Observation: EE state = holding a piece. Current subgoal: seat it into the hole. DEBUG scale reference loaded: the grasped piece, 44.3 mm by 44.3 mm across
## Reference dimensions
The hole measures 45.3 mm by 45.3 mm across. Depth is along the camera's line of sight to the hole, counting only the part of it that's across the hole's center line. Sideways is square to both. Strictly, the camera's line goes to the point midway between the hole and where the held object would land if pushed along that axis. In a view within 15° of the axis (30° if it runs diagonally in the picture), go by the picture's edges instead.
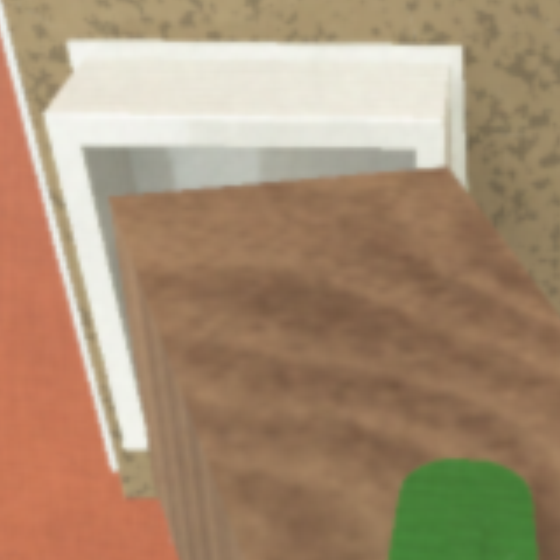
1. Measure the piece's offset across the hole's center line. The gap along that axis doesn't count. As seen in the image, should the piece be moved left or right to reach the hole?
Left
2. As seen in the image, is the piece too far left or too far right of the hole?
Too far right
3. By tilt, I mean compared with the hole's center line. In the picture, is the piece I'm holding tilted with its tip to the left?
Yes
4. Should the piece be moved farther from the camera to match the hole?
Yes
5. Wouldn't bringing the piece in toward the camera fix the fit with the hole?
No
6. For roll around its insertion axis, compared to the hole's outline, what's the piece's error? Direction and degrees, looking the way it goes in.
Clockwise 4°
